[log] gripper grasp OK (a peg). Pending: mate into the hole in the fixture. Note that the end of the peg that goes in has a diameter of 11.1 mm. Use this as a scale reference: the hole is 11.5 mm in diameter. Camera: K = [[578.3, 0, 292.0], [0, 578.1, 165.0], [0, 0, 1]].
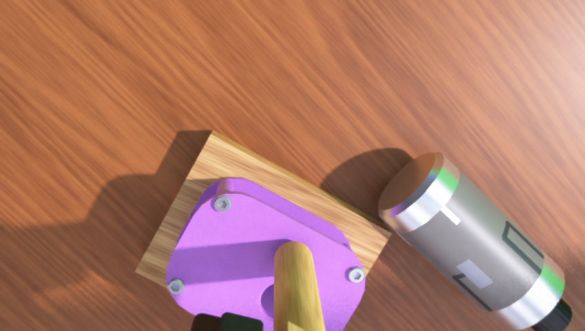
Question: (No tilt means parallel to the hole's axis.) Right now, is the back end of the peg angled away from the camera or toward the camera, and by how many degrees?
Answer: Away from the camera, 2 degrees
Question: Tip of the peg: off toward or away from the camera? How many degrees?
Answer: Toward, 2°
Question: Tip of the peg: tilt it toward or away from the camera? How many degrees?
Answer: Away, 2°
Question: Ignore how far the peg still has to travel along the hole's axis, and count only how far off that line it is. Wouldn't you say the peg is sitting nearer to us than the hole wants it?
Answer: Yes
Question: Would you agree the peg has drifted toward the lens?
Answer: Yes
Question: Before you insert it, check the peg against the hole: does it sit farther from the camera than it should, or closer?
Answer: Closer
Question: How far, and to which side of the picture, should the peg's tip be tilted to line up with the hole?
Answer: 3° to the left
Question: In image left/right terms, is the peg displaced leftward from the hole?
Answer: No
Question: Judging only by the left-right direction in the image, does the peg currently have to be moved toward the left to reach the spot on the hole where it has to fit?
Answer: Yes
